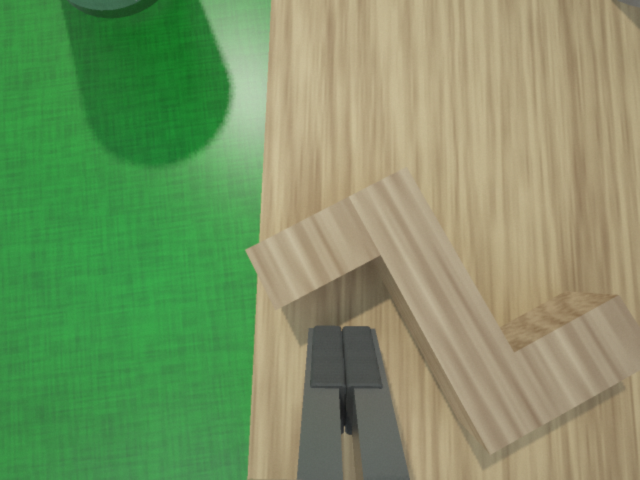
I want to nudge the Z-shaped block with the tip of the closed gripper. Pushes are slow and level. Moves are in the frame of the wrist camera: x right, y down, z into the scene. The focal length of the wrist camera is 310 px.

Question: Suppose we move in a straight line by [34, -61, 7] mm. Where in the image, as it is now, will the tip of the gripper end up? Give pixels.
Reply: [419, 198]

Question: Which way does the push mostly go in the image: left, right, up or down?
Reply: up

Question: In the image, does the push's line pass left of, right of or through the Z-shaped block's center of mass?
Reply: Left of it

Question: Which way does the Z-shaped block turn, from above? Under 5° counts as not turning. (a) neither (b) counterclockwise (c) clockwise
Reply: c
